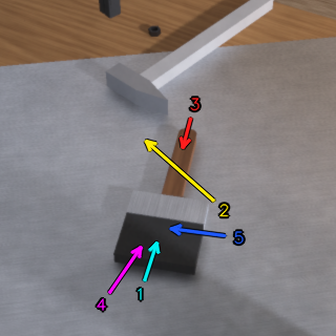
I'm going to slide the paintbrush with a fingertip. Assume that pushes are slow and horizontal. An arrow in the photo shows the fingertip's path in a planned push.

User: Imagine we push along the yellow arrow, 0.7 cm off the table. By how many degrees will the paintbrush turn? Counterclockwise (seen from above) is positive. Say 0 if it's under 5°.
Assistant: 27
